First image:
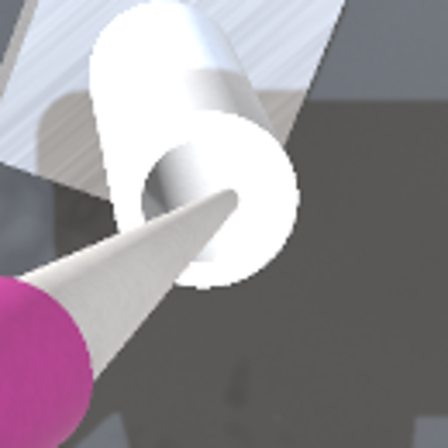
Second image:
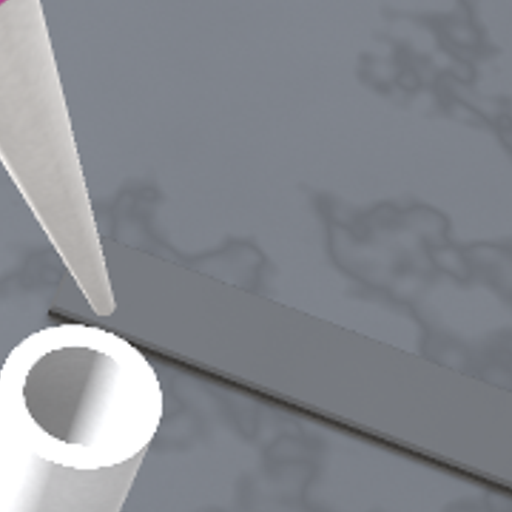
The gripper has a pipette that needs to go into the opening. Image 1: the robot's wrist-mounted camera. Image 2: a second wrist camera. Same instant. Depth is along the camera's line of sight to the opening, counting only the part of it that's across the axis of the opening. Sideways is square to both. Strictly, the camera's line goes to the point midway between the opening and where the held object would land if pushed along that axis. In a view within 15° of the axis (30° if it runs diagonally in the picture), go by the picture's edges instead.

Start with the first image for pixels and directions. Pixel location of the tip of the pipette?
(228,199)
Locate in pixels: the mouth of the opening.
(205,200)
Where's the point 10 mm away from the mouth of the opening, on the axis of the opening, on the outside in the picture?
(217,234)
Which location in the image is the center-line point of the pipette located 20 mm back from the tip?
(148,259)
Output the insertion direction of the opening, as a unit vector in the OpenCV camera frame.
[0.01, -0.27, 0.96]
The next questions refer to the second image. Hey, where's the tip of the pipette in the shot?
(104,307)
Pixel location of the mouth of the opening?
(80,395)
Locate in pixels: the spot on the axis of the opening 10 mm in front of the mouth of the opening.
(99,341)
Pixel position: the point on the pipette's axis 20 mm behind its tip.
(52,183)
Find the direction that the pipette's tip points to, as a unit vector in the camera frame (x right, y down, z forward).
[0.31, 0.42, 0.85]
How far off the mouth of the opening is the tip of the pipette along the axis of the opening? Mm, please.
10.7 mm
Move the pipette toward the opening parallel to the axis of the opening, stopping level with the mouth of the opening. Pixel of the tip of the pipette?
(84,366)
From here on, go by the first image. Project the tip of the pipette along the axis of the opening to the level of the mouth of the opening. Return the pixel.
(215,164)
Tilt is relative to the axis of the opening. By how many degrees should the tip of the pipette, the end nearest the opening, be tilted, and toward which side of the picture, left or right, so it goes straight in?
21.5° to the left
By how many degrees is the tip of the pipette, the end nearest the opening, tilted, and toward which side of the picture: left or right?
21.5° to the right
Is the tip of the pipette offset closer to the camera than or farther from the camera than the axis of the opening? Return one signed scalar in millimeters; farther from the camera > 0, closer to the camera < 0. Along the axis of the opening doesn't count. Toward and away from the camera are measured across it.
-2.8
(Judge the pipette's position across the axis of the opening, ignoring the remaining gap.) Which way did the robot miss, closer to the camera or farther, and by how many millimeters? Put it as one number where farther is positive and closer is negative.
-2.8 mm
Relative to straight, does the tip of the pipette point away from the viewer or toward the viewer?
away
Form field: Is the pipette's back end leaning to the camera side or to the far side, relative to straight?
The back end leans 10.7° to the camera side.
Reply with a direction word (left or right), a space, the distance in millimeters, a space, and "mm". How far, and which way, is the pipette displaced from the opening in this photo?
right 1.9 mm
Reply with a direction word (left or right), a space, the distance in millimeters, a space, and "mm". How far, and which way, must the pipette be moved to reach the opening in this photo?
left 1.9 mm
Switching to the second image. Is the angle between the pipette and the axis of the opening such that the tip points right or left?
right
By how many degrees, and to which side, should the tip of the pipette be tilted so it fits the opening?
22.7° to the left
